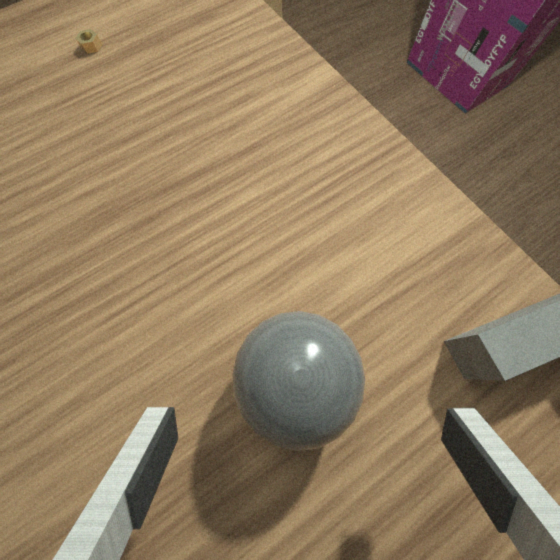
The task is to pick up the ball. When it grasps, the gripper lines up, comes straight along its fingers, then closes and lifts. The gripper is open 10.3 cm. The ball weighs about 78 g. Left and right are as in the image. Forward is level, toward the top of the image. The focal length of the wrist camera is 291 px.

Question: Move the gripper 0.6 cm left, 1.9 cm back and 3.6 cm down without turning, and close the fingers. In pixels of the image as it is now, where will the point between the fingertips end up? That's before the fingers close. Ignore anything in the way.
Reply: (291, 454)

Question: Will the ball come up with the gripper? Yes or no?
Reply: No

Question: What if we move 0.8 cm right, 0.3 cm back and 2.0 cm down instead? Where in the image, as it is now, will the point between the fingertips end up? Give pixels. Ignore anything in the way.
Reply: (324, 424)

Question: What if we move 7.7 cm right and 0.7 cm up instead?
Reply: (523, 426)

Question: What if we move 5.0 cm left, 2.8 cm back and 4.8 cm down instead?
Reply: (206, 468)
